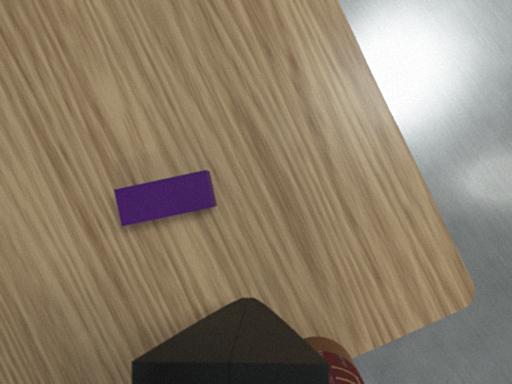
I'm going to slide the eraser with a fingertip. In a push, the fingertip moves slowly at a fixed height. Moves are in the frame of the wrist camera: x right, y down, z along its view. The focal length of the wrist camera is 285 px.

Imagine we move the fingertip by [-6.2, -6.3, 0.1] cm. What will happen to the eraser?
It slides, and turns clockwise by about 30° (seen from above).

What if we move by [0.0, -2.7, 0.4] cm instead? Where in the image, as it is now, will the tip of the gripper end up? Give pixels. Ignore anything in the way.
[248, 262]

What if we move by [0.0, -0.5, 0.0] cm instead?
[248, 303]
